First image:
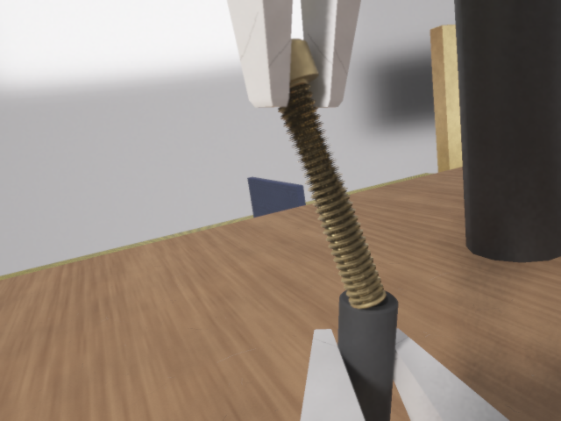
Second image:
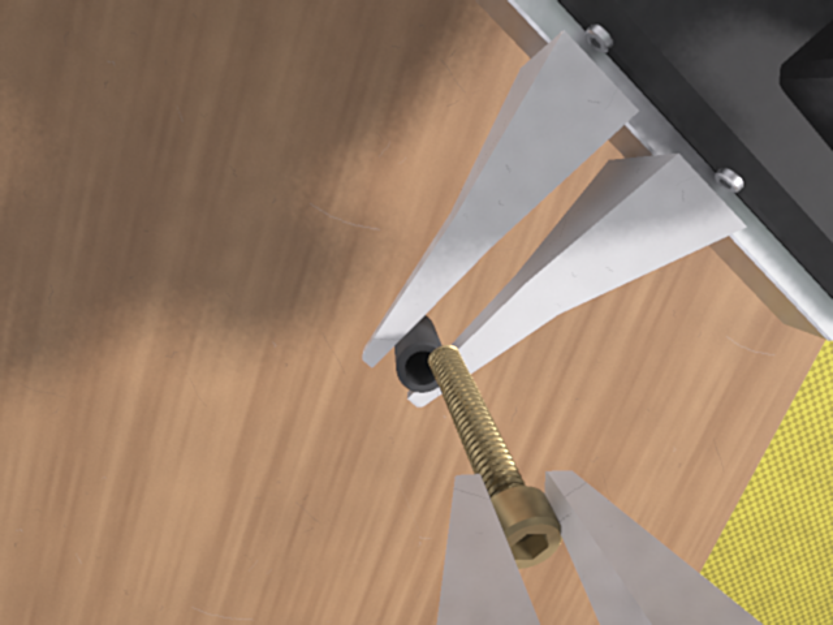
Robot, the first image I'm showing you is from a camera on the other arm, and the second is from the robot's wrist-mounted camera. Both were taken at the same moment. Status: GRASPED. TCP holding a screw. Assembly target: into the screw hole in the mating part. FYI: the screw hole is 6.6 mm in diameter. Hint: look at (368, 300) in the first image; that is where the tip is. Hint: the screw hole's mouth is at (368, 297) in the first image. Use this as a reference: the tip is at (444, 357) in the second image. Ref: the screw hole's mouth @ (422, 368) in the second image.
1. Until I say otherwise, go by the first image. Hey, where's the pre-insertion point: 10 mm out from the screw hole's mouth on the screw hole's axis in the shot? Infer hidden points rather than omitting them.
(371, 241)
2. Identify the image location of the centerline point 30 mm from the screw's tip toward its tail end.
(301, 118)
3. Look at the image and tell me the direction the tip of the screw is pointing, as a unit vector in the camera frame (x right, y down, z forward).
[0.36, 0.93, 0.09]
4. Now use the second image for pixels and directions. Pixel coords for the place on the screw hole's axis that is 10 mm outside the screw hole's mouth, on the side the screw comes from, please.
(426, 385)
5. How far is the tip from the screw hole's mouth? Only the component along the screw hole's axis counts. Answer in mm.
2 mm
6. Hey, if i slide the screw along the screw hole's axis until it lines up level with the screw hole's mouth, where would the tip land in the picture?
(443, 355)
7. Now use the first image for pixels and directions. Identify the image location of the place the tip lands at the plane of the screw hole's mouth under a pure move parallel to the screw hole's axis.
(368, 310)
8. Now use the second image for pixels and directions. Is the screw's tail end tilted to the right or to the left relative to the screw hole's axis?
Right
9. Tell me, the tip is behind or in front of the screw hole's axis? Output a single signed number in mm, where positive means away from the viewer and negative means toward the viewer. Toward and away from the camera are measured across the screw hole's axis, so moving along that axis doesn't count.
-1
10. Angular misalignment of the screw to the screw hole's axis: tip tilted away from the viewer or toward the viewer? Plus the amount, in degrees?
Toward, 22°
